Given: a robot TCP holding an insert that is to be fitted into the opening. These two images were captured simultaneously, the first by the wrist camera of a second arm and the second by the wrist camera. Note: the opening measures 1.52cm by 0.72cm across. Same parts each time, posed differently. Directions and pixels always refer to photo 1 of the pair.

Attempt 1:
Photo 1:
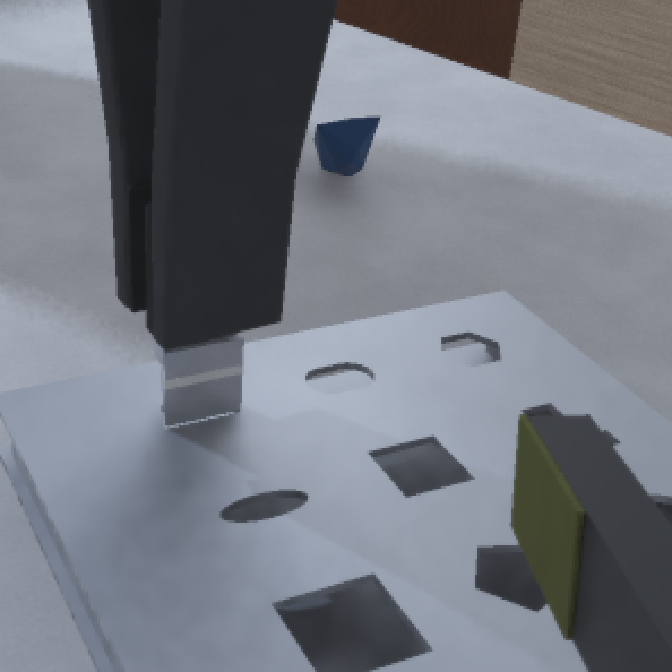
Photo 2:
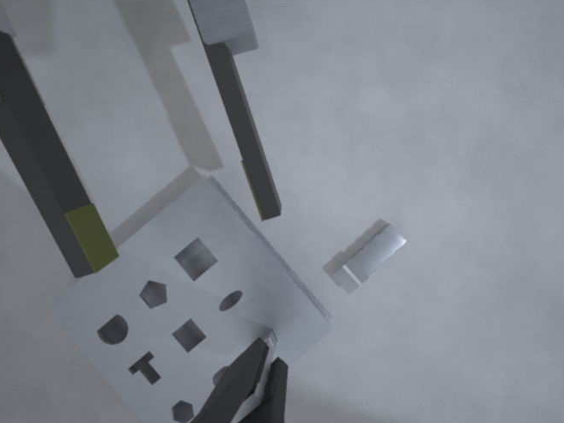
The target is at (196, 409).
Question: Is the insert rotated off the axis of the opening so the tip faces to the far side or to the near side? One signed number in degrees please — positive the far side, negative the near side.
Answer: 0

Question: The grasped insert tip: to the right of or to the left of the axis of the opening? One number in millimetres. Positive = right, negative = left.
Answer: 0.0

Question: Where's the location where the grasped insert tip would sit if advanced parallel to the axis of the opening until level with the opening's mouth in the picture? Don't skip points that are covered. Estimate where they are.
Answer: (196, 409)

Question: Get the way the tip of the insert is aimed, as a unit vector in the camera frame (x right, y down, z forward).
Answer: [-0.04, 0.82, 0.57]

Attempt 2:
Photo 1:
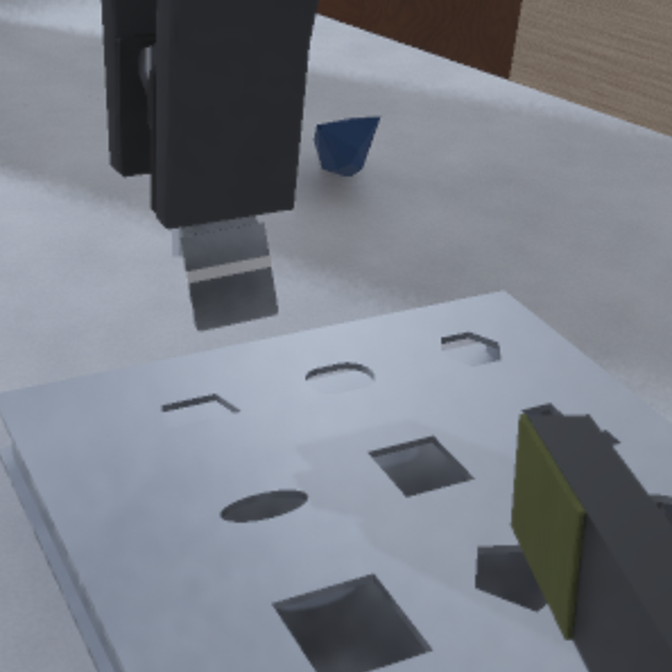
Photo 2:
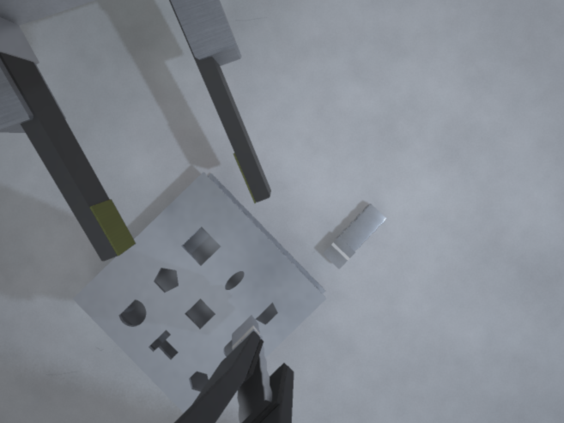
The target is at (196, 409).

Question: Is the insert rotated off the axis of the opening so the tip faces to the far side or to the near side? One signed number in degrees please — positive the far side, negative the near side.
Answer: -23

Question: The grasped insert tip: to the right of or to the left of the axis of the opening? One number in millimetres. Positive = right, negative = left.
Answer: 5.7

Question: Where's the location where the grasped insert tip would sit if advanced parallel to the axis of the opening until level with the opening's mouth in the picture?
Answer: (227, 431)

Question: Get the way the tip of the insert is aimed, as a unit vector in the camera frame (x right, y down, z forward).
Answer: [0.16, 0.97, 0.20]

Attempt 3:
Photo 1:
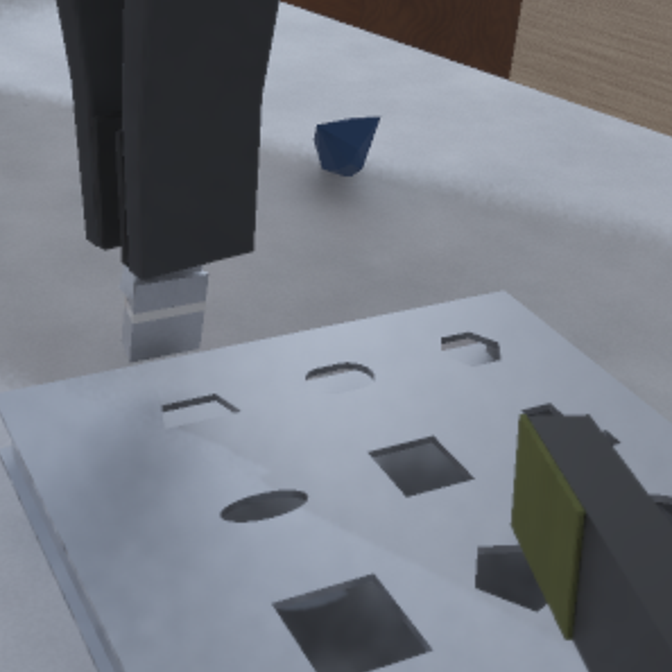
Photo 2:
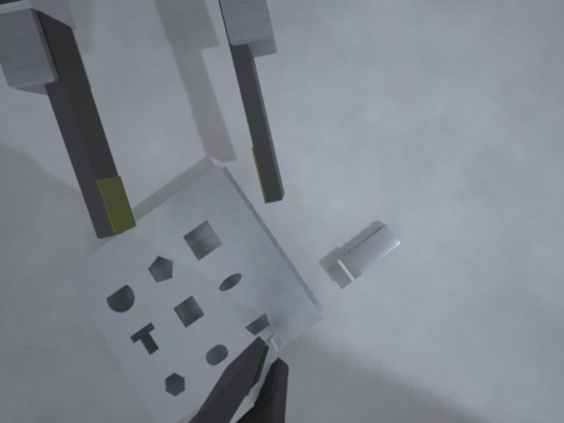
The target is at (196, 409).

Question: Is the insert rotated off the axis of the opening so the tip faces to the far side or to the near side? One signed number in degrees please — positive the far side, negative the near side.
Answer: -2

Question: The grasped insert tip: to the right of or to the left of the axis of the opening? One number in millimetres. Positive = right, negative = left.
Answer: -7.4

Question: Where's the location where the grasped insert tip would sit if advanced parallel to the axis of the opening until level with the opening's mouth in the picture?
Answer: (156, 385)

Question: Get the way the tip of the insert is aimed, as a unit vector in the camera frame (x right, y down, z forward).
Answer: [-0.13, 0.84, 0.53]

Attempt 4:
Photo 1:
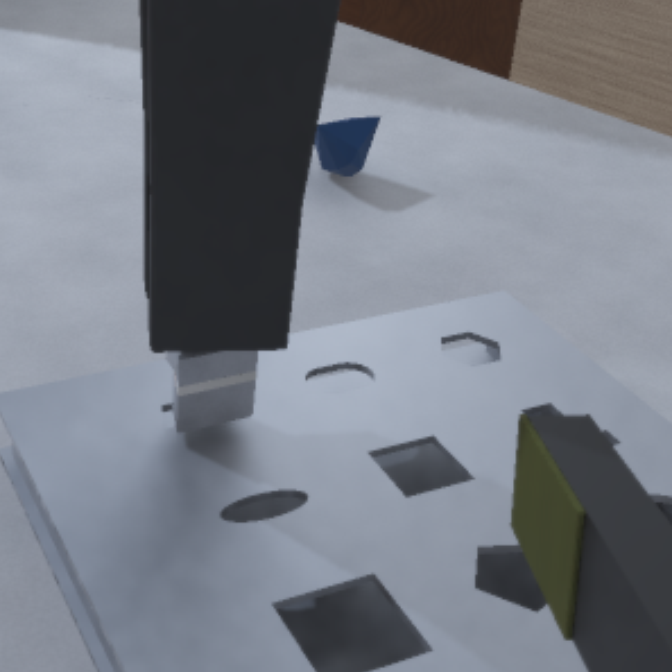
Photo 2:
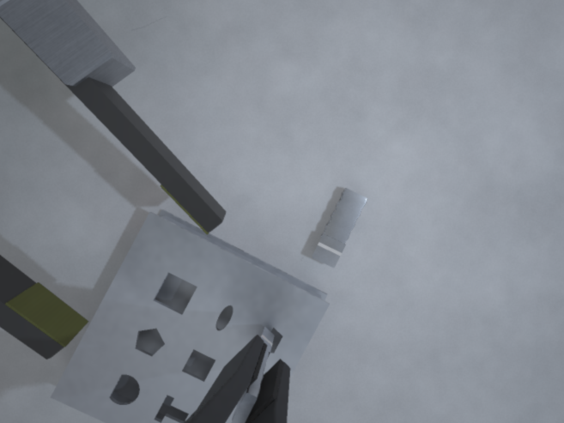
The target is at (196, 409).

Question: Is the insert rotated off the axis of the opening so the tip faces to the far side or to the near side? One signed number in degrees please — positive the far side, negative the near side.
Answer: 1

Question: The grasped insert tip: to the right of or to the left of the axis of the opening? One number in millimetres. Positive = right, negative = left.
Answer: 2.0

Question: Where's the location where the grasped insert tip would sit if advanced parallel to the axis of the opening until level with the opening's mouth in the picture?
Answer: (207, 423)

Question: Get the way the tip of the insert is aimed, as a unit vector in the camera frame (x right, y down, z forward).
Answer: [-0.07, 0.81, 0.58]
